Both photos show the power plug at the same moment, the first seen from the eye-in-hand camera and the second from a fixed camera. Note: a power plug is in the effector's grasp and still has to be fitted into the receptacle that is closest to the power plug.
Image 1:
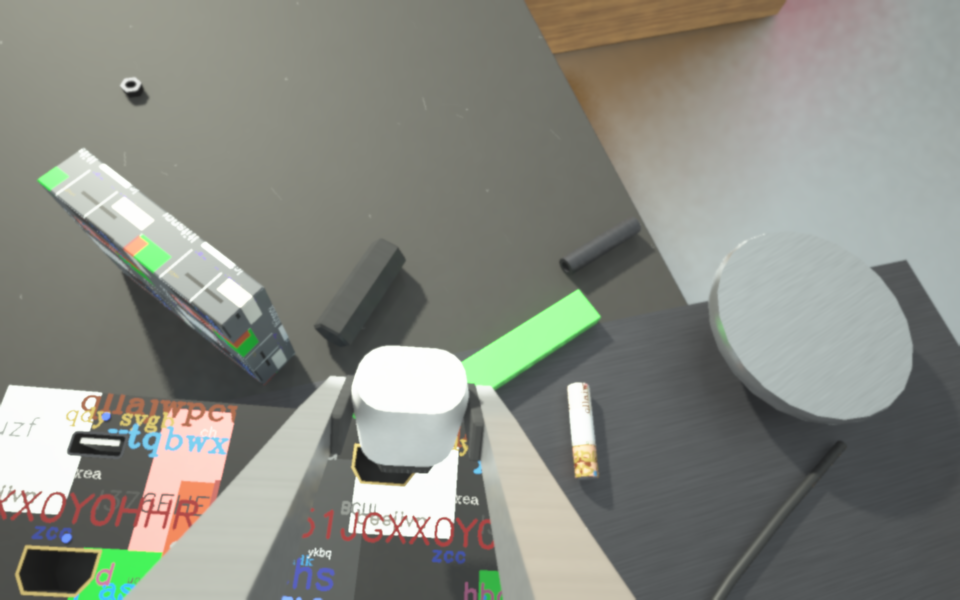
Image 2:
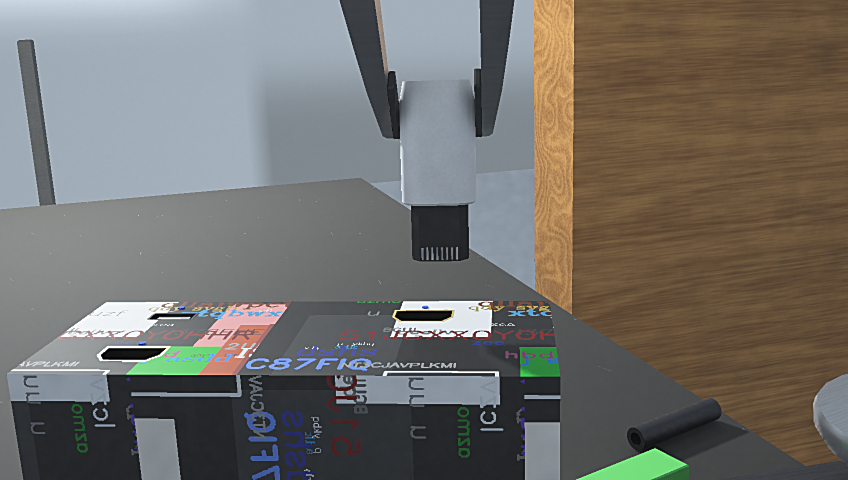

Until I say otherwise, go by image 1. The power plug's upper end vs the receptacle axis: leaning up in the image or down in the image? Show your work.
Tip at (406, 455)
30 mm back along its center line: (409, 416)
If it were straight, that would be at (408, 428)
The difference has a component of 12.6 px up in the image
At about 4.93 px/mm, that's 12.6 / 4.93 = 2.6 mm
Its upper end leans asin(2.6 / 30) = 5° that way, so its tip points down in the image
Answer: up
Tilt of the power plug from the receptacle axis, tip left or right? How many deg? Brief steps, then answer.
Tip at (406, 455)
30 mm back along its center line: (409, 416)
If it were straight, that would be at (408, 428)
The difference has a component of 0.5 px right
At about 4.99 px/mm, that's 0.5 / 4.99 = 0.1 mm
Its upper end leans asin(0.1 / 30) = 0° that way
Answer: 0°
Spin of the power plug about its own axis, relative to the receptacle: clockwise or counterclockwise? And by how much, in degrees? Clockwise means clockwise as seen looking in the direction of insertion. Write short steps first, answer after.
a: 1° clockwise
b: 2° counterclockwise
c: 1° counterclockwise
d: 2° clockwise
Across its tip, its midline runs from (373, 453) to (438, 456)
Matched to the receptacle, that would run from (373, 452) to (438, 457)
So it's rolled about 2° counterclockwise
Answer: b
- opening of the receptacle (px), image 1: (384, 465)
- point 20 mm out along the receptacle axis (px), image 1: (383, 452)
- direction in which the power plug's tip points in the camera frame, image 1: [-0.13, 0.48, 0.87]
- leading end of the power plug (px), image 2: (440, 258)
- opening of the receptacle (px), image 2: (423, 316)
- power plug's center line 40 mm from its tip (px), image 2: (437, 116)
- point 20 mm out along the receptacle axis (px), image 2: (420, 249)
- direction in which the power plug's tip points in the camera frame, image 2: [0.03, 0.99, 0.16]
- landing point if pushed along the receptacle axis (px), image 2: (442, 315)
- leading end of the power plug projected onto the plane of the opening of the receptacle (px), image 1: (405, 466)
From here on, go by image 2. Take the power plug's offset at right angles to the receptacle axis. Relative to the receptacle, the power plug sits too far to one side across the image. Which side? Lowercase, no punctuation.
right
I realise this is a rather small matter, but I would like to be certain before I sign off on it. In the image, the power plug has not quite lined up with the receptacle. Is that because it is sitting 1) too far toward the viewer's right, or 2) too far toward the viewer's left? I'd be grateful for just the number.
1
